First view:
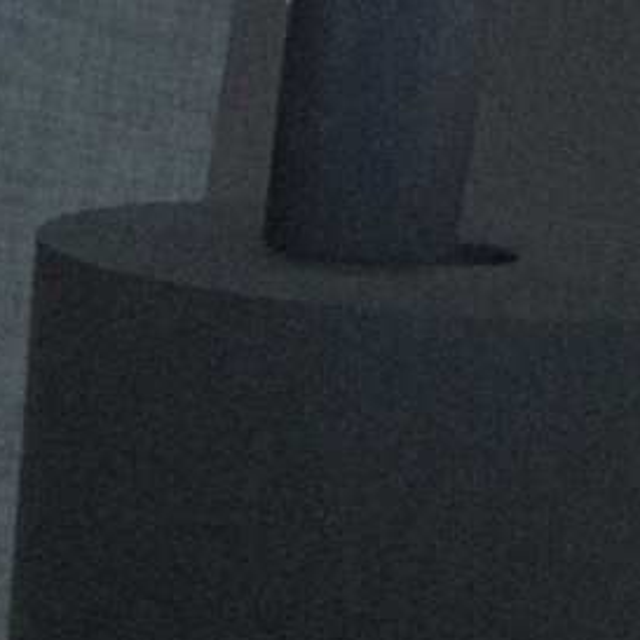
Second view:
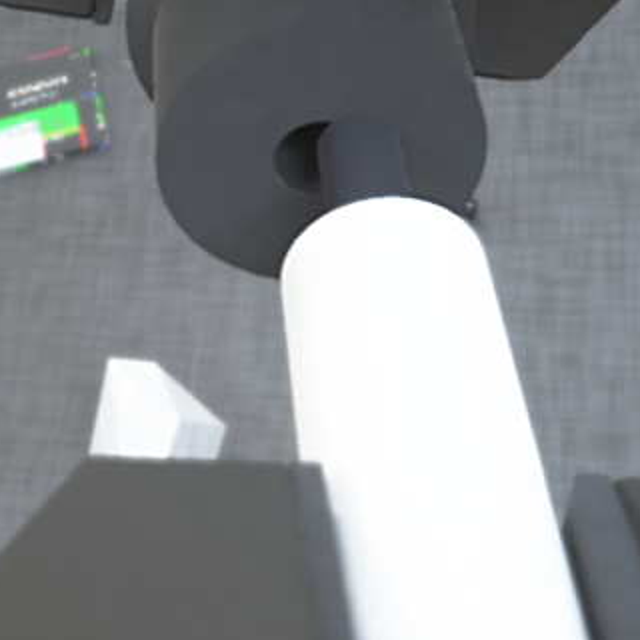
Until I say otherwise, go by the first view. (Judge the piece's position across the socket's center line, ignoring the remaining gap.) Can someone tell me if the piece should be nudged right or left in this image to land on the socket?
It should be nudged right.

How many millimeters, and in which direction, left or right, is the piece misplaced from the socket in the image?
1.0 mm, left

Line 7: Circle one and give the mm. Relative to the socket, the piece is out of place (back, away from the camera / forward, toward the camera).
Forward, toward the camera, 1.7 mm

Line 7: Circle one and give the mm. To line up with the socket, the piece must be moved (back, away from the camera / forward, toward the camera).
Back, away from the camera, 1.7 mm

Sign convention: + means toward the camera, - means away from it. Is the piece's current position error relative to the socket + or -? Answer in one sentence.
The error is +.
